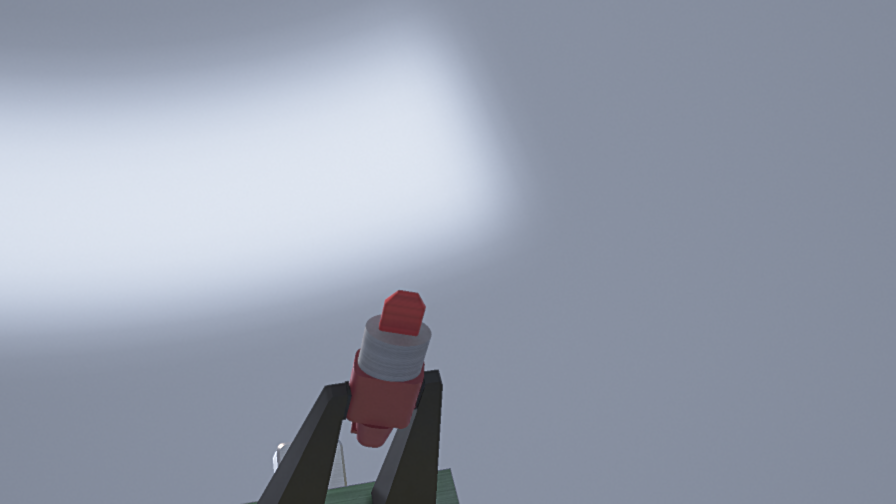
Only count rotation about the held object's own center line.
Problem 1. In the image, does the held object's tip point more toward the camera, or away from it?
Toward
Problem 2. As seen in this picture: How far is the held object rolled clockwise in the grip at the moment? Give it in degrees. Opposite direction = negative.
18
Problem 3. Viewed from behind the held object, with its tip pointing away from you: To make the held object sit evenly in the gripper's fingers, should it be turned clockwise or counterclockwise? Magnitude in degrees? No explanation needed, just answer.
18° clockwise
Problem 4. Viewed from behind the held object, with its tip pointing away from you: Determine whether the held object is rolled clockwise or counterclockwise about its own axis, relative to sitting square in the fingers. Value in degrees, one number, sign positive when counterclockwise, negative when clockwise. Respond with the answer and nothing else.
18
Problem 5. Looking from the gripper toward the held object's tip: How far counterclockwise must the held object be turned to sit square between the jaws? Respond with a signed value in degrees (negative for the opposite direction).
-18
